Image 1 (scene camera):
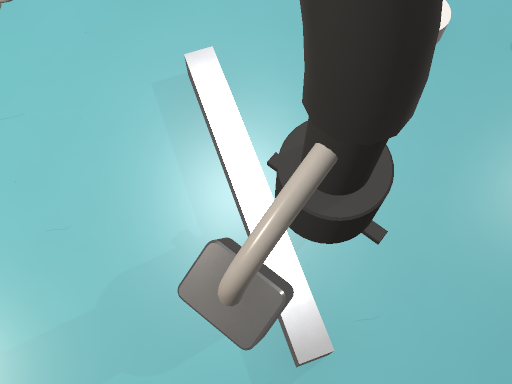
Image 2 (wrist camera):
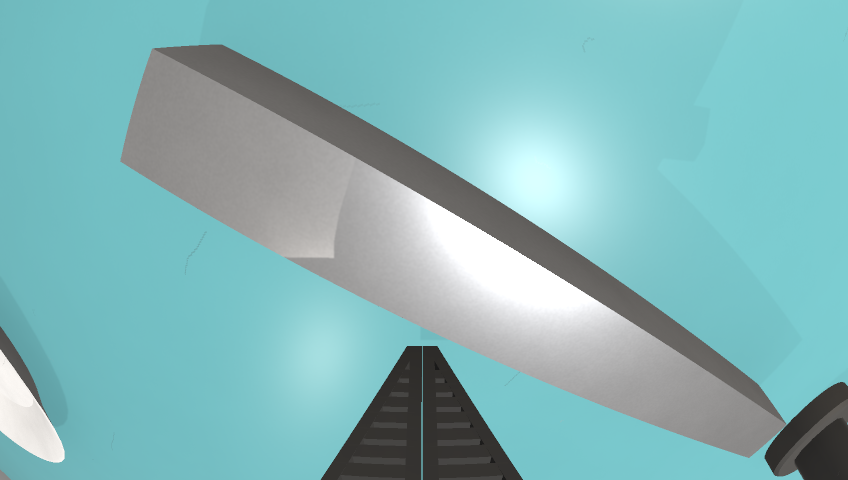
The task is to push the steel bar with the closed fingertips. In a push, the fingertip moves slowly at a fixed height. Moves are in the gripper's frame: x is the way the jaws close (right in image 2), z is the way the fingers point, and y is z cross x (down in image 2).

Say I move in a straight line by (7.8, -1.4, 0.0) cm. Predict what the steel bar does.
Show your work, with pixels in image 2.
The push goes from (422, 364) to (658, 320).
In image 2, it goes mostly right.
The center of mass is at (609, 339). Projected to the push's height, it's at (604, 328).
The push's line passes through the center of mass.
Pushing right, through the center of mass, slides it with almost no turn.
Answer: It slides along with almost no turn.

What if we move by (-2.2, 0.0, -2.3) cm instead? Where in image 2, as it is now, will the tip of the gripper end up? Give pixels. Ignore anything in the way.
(340, 419)

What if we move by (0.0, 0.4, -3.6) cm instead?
(421, 472)
